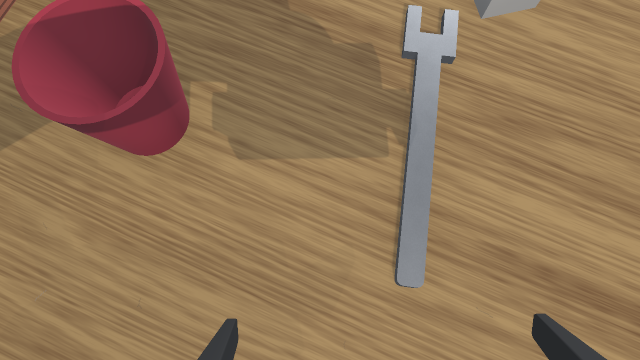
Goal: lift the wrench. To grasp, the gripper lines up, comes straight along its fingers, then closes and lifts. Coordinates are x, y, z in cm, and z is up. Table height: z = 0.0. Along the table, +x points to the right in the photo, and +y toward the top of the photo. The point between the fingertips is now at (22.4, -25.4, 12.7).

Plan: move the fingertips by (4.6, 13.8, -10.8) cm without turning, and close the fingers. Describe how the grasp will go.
The fingers miss it, and close on air.
